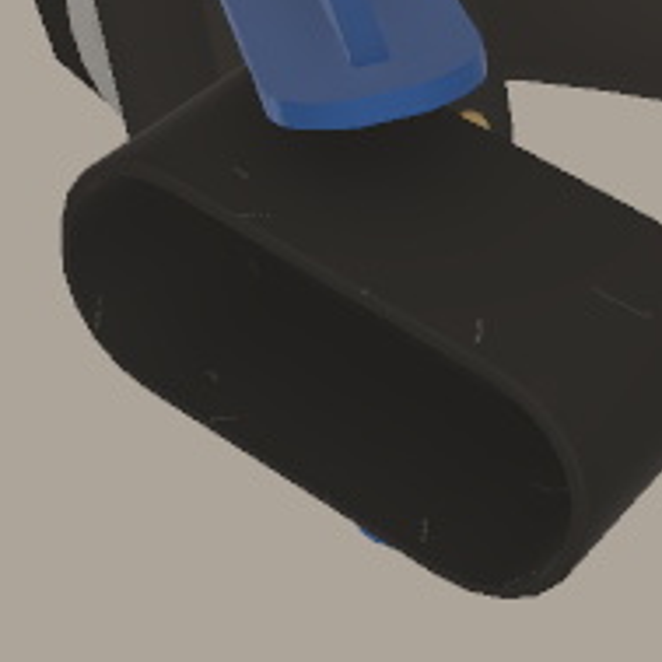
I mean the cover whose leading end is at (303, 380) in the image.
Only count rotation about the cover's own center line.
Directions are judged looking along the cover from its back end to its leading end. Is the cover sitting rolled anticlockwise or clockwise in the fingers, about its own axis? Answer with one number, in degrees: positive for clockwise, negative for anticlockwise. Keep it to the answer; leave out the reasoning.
-26
